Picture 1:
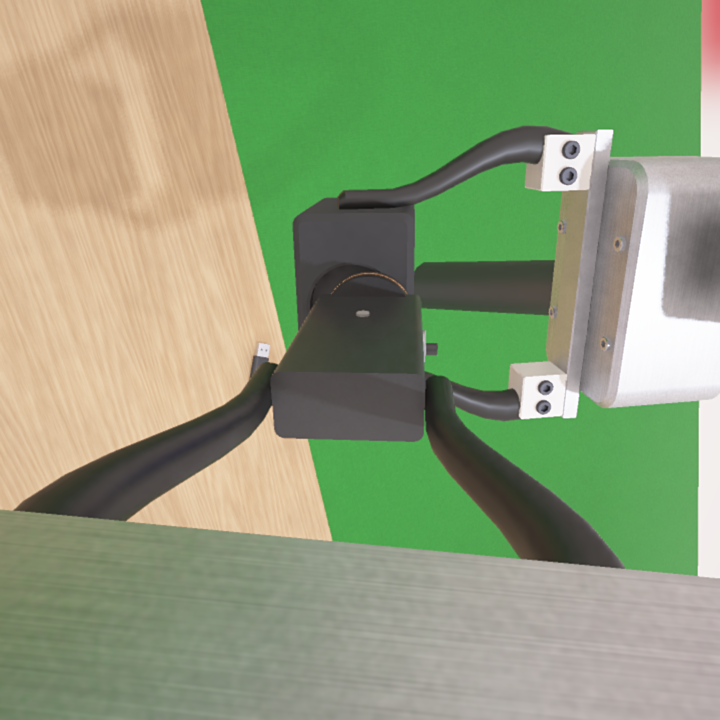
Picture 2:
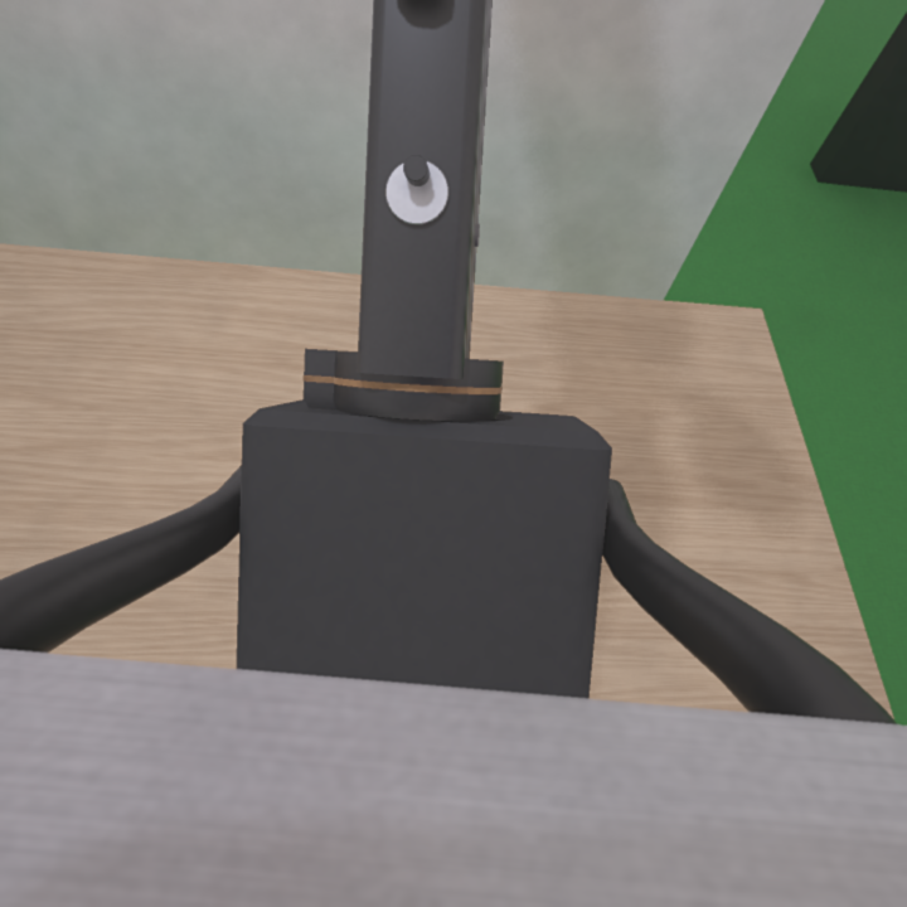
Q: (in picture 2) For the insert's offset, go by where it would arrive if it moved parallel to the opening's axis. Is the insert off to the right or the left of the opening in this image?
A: The left

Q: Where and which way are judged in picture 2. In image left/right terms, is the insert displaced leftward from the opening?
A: Yes

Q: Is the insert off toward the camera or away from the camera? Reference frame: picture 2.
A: toward the camera
